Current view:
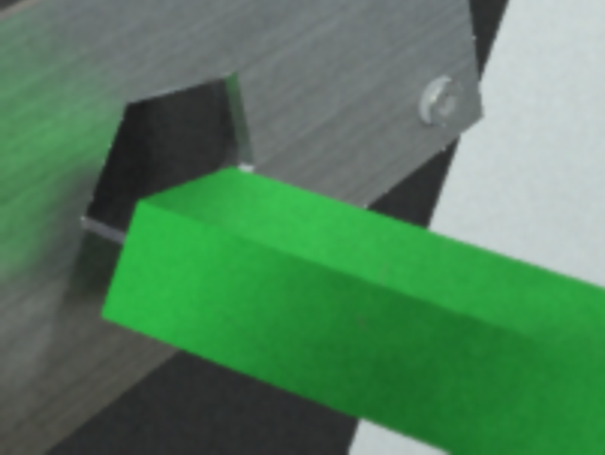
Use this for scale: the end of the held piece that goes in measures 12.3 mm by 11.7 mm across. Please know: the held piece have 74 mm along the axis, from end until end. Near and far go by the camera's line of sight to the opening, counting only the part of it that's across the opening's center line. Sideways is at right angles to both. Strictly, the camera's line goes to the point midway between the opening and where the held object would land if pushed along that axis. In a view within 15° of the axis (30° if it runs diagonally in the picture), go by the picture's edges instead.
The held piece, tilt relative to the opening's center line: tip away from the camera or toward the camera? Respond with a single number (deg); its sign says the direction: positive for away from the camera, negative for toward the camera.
0
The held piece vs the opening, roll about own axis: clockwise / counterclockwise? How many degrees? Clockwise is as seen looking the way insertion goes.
Counterclockwise, 1 degree
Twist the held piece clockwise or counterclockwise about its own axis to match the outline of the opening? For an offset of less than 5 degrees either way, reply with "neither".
neither
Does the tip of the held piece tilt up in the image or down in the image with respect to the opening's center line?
Down
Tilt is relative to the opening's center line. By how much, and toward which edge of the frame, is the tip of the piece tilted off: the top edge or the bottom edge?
3° toward the bottom edge
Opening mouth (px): (176,164)
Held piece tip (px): (178,253)
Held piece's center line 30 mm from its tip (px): (517,375)
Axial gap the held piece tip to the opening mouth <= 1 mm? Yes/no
No
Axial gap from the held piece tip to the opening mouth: 3 mm
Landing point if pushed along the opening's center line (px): (145,238)
